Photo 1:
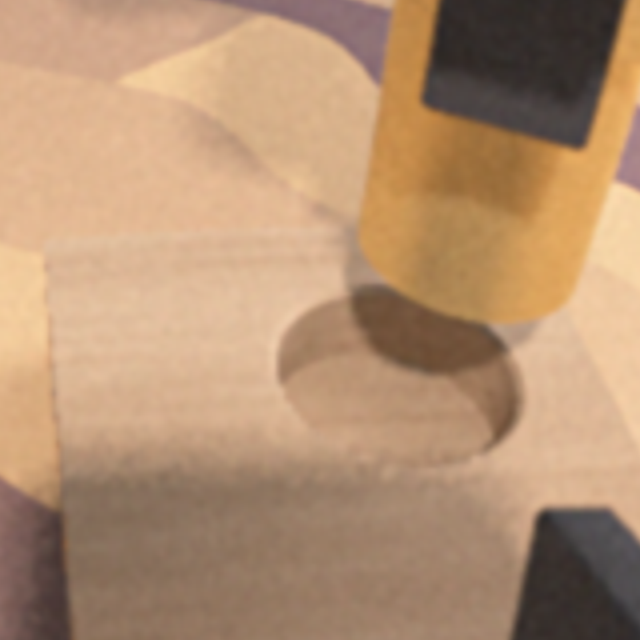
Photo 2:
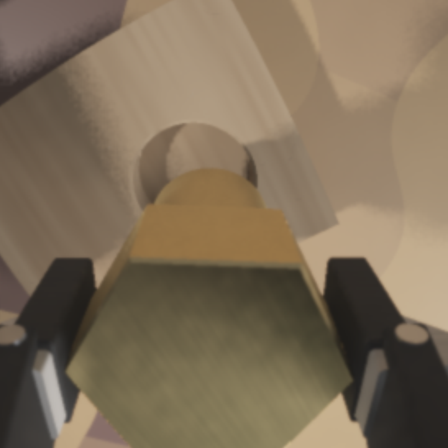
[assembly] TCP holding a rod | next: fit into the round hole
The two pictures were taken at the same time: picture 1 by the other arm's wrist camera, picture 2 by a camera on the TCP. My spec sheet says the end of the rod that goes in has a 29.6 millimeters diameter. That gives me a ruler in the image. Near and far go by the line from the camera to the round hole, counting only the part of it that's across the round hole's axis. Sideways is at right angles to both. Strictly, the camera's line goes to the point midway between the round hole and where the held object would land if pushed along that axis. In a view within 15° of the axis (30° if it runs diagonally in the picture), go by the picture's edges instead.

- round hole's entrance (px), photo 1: (399, 368)
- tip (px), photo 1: (469, 247)
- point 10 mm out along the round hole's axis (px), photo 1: (412, 314)
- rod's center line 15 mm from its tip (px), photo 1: (494, 150)
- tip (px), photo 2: (209, 225)
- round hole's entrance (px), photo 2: (193, 183)
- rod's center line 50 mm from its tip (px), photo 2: (210, 344)
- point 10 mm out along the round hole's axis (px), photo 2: (191, 194)
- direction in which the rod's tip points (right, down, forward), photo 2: [0.00, -0.44, 0.90]
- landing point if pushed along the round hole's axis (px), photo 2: (209, 199)
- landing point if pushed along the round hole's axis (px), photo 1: (440, 357)

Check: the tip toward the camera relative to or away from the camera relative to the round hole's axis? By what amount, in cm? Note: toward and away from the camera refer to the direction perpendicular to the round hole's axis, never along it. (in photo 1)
away, 0.46 cm

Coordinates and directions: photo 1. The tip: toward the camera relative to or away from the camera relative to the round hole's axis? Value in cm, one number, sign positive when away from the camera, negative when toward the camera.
+0.46

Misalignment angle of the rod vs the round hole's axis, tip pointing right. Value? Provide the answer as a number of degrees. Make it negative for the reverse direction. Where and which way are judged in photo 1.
0.0

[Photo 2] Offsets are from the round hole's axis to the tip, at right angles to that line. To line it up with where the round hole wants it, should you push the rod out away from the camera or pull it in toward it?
Pull in

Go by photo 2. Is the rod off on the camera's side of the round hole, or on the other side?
the other side
